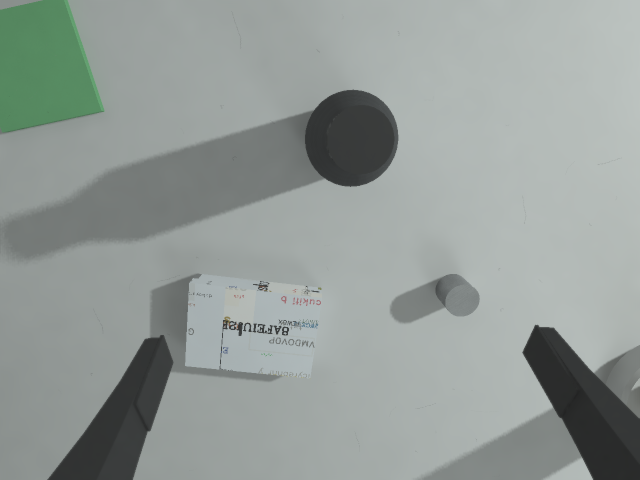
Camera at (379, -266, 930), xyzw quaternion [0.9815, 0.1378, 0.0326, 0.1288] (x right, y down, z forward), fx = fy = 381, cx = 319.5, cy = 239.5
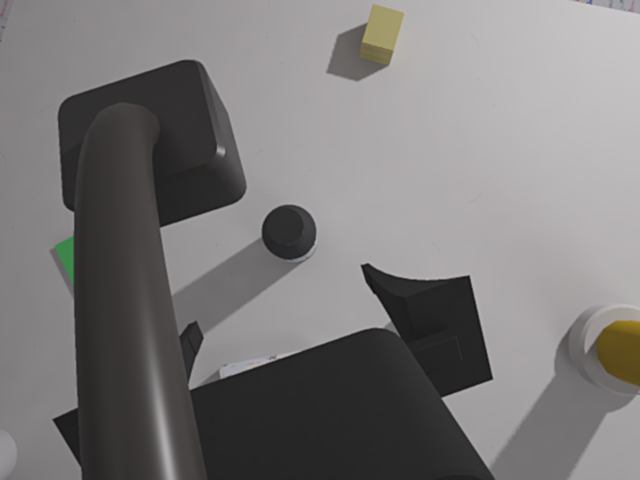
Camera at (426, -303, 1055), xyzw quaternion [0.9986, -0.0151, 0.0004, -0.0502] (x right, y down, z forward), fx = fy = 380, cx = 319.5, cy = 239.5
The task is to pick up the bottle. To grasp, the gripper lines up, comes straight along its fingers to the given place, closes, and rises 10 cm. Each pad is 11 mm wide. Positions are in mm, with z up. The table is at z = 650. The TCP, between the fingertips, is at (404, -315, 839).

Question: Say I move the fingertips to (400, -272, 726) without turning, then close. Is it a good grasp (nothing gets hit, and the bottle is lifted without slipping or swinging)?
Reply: Yes

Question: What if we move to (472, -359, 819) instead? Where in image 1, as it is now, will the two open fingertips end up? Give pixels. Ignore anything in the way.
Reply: (355, 468) and (616, 459)

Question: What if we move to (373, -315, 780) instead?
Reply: (143, 252) and (378, 246)

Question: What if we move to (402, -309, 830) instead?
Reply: (178, 312) and (514, 303)

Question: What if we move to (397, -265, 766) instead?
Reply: (235, 146) and (464, 143)

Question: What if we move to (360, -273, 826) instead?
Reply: (45, 142) and (414, 136)

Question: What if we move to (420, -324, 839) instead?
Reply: (220, 392) and (565, 381)

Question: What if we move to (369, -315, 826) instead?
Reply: (63, 296) and (395, 287)
